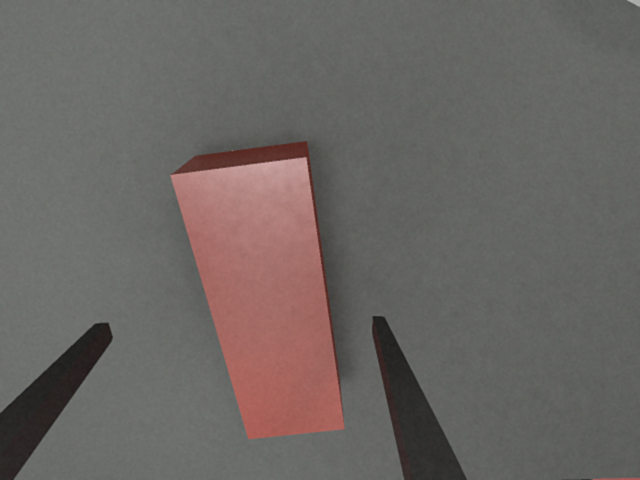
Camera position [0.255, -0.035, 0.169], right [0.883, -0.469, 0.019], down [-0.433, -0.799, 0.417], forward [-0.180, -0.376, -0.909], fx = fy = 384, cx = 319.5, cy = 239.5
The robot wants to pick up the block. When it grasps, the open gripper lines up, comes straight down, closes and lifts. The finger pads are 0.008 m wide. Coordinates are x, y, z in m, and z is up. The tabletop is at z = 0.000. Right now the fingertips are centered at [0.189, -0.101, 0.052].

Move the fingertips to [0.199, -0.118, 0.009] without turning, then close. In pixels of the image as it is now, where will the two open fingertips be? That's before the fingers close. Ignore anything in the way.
[192, 290] and [392, 285]

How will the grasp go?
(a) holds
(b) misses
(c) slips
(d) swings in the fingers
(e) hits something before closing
a
